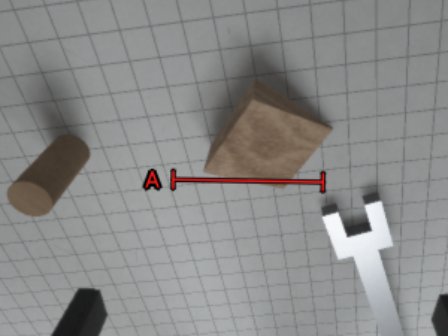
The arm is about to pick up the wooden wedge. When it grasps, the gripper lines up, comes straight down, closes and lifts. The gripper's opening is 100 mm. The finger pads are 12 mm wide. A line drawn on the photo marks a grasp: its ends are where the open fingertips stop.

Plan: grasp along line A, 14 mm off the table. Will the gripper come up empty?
Yes.
